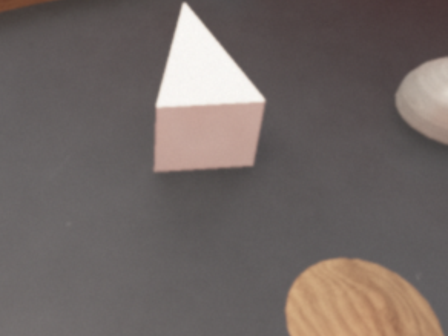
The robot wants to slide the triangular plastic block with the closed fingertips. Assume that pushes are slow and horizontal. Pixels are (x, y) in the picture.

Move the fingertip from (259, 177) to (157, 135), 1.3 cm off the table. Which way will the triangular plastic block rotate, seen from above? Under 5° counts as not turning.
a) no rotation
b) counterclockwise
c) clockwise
c
